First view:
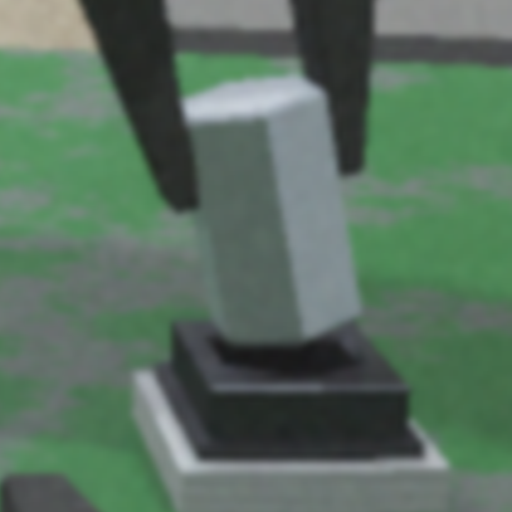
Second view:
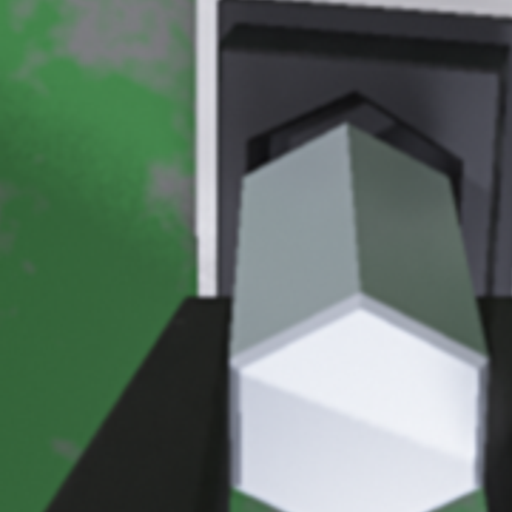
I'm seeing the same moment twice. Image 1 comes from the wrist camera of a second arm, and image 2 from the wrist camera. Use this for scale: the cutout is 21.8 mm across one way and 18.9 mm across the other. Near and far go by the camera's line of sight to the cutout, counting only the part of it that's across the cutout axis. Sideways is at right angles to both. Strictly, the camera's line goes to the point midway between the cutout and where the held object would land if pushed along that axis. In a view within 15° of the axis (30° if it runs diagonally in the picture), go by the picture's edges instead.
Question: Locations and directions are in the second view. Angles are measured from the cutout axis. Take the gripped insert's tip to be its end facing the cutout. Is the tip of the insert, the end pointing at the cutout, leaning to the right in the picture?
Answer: No
